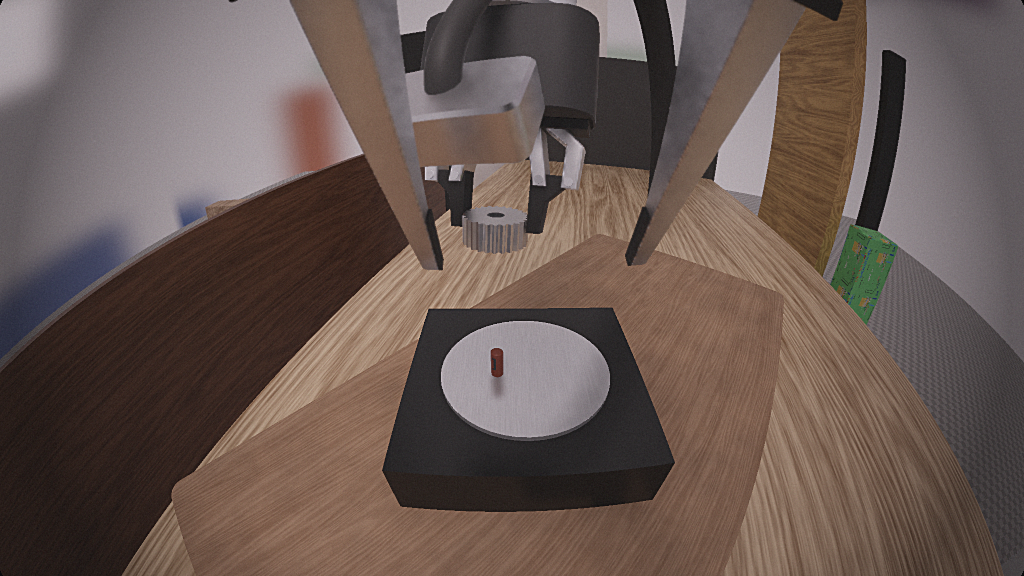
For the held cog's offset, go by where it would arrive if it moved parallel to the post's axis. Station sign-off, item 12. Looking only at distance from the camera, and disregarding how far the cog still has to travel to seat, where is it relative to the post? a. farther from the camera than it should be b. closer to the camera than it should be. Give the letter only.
b
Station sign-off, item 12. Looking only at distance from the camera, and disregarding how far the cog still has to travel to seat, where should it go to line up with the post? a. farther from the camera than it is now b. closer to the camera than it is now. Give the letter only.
a
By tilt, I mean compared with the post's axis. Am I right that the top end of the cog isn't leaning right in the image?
No
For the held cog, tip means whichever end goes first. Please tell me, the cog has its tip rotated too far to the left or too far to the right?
Too far to the left.
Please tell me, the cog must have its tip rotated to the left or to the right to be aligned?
To the right.
